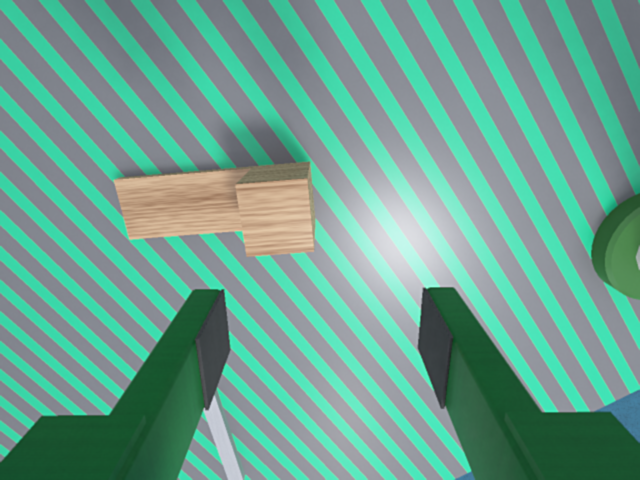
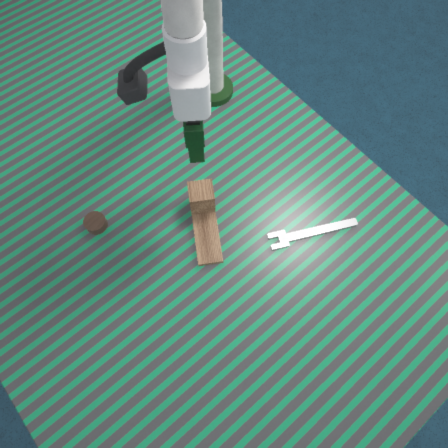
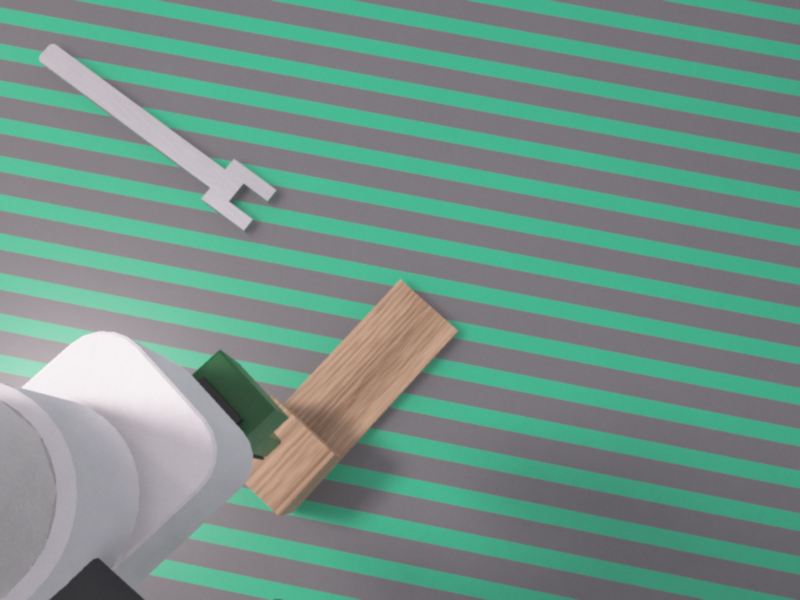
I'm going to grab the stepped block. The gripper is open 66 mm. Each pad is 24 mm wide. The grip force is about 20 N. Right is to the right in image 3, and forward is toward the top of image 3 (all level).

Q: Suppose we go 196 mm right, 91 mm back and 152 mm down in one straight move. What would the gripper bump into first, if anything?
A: Nothing
